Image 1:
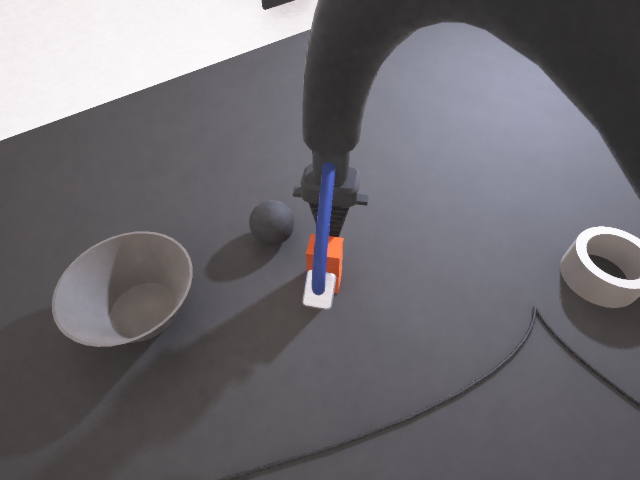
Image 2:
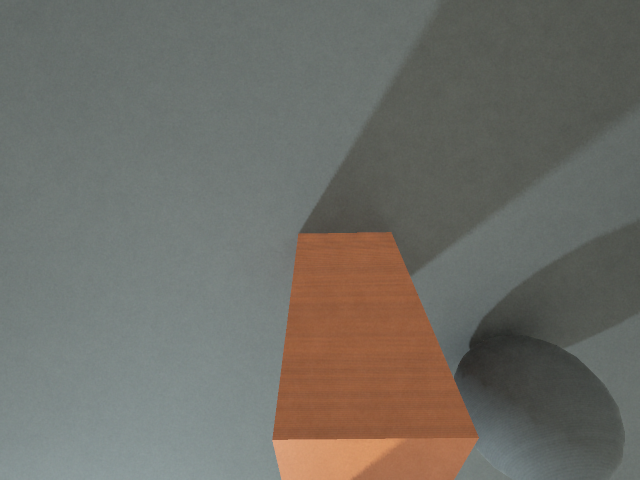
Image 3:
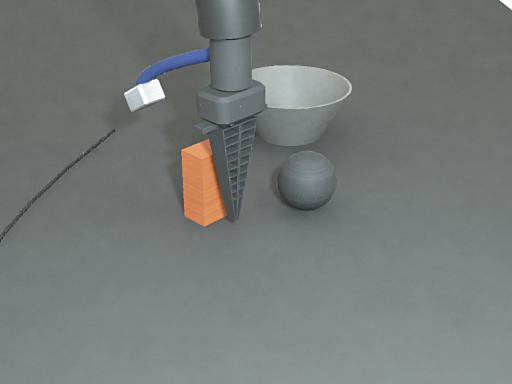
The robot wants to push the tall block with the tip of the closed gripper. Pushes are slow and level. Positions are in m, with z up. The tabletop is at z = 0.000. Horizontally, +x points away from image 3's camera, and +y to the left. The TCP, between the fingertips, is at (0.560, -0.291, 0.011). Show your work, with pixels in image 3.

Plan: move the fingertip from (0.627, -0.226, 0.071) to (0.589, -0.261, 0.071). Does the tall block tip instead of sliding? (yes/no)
Center of mass: (207, 182)
Path: (176, 142) to (205, 157)
The push is 0.071 m up, and the edge of the base is 0.016 m past the center of mass.
Tipping takes table friction over about 0.2, and most tables have more.
Answer: yes
